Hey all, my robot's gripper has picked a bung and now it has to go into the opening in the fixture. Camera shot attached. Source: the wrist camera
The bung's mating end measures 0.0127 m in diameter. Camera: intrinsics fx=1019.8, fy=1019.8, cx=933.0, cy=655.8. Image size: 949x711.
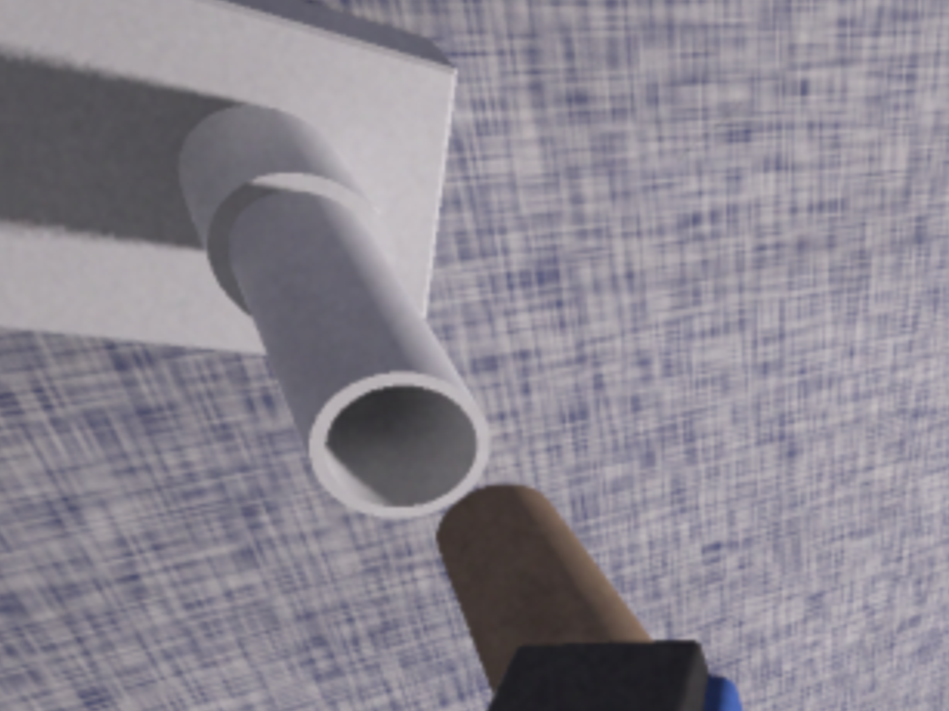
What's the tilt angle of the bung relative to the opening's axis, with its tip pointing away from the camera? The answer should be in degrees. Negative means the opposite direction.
-4

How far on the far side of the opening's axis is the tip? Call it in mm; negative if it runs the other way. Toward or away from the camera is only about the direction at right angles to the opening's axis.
-2.6

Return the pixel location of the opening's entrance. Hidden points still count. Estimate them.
(404, 448)

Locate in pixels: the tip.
(498, 530)

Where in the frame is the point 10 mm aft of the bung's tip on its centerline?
(540, 607)

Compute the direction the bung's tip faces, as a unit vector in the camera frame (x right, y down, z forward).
[-0.55, -0.67, 0.49]

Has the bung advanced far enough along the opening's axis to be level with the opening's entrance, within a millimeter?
No

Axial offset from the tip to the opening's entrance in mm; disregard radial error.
20.5 mm
